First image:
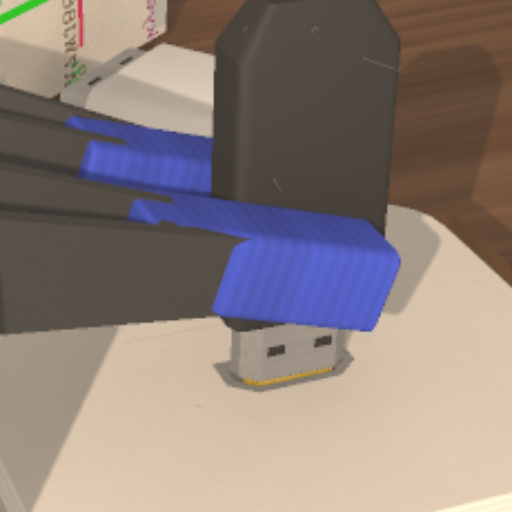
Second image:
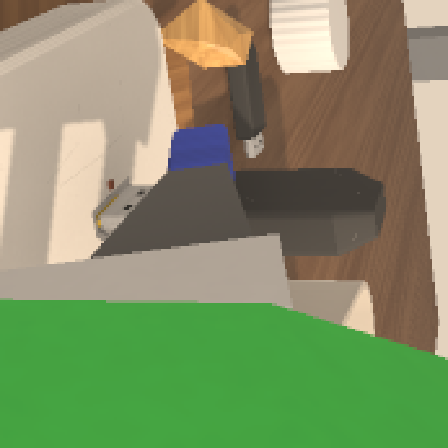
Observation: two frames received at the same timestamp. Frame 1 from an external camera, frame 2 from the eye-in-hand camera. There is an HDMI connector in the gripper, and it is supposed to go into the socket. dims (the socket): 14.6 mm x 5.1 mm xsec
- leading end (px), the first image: (290, 365)
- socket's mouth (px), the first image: (287, 367)
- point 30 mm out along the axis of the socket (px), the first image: (298, 148)
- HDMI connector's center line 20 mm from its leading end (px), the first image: (298, 223)
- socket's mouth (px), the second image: (114, 211)
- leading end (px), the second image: (116, 211)
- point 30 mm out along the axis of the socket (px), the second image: (268, 211)
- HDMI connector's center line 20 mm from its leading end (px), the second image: (216, 210)
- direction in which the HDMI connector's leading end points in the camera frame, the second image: [-0.93, 0.07, 0.36]
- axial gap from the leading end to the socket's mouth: 0.02 cm
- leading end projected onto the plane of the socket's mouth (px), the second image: (115, 211)
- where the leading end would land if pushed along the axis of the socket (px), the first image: (290, 367)

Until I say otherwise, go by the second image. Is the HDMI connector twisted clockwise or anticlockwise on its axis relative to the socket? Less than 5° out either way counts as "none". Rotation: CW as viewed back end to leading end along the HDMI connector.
none

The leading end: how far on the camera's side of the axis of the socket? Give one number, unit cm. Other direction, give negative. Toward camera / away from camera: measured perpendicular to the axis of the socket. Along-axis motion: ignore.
-0.03
